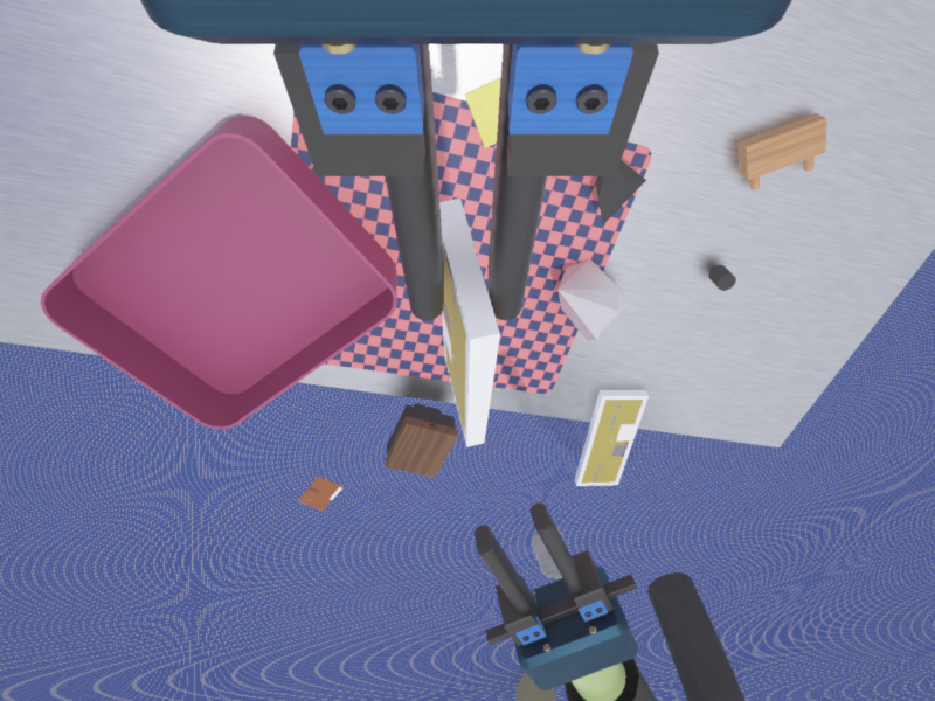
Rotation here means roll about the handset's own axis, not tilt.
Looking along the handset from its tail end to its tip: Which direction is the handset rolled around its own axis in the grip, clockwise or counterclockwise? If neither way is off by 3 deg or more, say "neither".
counterclockwise
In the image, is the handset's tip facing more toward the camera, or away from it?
away
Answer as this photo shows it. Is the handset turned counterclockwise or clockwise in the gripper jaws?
counterclockwise
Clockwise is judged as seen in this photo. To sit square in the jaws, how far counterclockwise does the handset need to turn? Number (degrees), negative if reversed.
-14
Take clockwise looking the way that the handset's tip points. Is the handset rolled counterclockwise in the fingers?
yes
